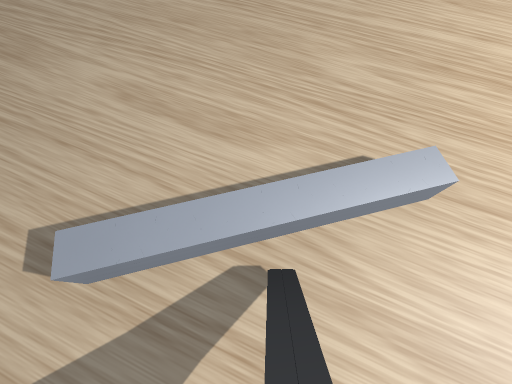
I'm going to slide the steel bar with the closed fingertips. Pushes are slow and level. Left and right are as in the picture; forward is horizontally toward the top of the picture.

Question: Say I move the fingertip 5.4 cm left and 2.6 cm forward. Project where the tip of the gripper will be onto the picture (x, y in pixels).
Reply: [183, 225]

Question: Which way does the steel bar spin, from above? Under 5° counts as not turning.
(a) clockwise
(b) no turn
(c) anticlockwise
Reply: a

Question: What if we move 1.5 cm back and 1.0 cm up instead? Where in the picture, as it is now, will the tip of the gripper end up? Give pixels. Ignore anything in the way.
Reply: [284, 307]
